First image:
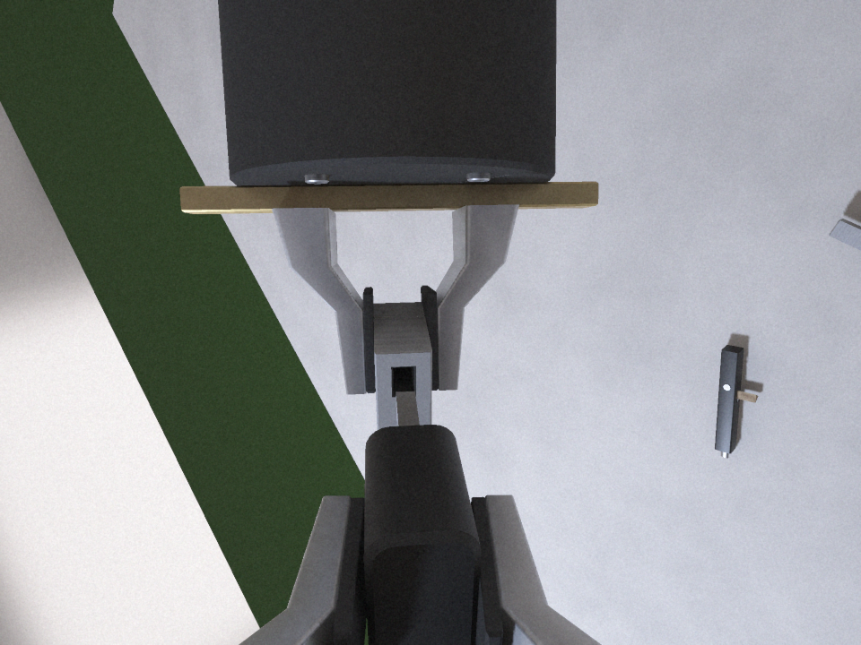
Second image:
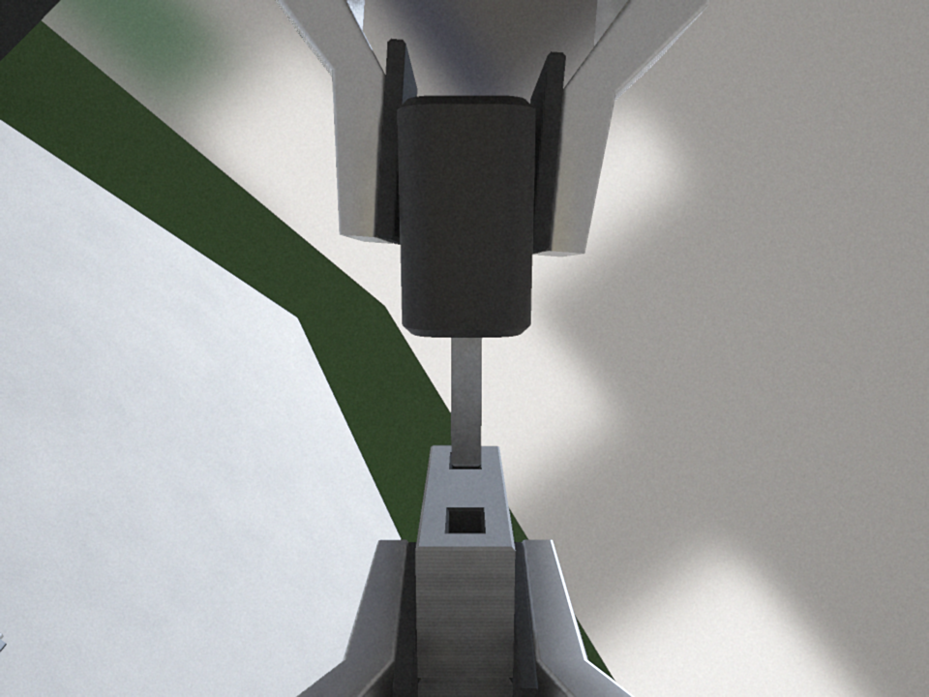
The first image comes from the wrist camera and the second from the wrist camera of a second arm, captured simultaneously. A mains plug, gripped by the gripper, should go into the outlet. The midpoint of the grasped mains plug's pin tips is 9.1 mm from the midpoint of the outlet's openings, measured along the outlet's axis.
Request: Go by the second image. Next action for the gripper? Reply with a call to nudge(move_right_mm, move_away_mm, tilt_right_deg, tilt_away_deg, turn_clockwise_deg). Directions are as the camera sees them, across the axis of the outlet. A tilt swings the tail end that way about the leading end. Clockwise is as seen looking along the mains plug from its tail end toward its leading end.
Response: nudge(-0.1, 0.0, 0, 0, 0)
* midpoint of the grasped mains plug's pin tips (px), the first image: (406, 446)
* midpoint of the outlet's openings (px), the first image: (404, 422)
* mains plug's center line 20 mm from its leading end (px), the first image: (412, 509)
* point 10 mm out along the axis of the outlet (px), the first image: (406, 448)
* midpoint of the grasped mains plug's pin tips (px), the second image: (466, 431)
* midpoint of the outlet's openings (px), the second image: (465, 487)
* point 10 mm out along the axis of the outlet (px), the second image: (465, 426)
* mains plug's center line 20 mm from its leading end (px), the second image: (466, 303)
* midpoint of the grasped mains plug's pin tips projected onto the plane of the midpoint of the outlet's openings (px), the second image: (466, 486)
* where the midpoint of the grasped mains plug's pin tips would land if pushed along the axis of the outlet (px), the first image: (403, 422)

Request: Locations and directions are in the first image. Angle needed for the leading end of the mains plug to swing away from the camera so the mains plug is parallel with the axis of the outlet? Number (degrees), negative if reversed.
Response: 0.0
